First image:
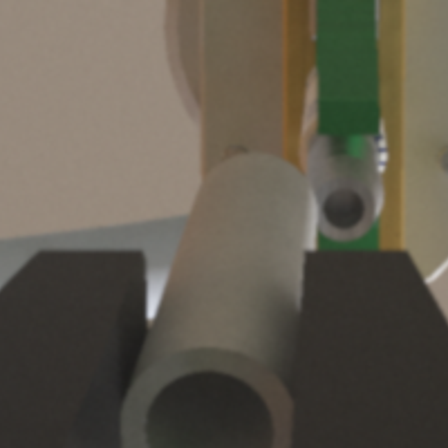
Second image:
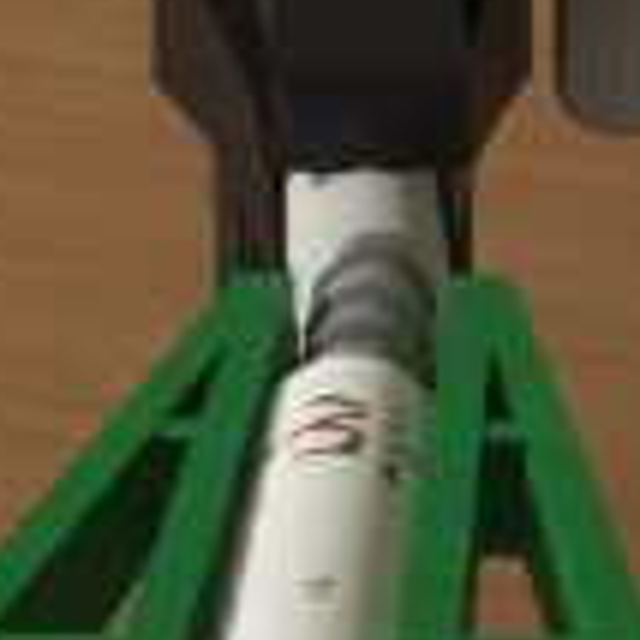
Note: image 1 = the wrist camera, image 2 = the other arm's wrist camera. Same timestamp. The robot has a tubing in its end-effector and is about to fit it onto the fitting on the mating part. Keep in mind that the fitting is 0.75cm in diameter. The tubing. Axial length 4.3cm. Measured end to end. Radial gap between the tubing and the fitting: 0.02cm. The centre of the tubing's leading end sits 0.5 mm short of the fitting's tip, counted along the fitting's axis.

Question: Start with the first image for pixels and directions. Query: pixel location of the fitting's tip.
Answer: (343, 208)

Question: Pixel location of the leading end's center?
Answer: (255, 210)

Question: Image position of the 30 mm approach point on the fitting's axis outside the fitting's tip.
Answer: (345, 309)

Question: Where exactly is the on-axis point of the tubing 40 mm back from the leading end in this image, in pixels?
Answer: (213, 412)

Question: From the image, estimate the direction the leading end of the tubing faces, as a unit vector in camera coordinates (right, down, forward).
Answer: [0.01, -0.20, 0.98]

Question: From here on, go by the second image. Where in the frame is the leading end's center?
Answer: (378, 393)

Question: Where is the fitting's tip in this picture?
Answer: (378, 275)

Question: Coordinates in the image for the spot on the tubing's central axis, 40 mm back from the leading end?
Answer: (362, 198)

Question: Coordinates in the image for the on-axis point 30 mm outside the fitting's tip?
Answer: (401, 132)

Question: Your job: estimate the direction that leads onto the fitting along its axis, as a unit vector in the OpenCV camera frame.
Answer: [0.03, 0.23, -0.97]

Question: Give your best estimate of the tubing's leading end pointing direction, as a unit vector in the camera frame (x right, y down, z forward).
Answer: [0.12, 0.22, -0.97]

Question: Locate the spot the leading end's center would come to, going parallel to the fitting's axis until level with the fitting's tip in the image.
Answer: (378, 396)

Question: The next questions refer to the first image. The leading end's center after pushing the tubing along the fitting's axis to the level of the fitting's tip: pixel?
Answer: (256, 209)

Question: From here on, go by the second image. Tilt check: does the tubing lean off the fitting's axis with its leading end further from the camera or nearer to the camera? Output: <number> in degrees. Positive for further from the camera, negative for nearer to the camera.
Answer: -1

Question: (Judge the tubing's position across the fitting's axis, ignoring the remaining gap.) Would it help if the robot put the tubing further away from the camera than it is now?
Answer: No

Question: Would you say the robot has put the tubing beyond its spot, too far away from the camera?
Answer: Yes

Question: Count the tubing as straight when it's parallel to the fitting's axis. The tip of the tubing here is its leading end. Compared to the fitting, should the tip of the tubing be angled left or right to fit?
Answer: Left.

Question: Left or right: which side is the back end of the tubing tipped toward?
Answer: Left

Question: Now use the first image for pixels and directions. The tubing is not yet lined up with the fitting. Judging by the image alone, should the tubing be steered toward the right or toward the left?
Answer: Toward the right

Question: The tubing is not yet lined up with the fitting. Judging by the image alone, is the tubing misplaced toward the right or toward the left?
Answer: Toward the left
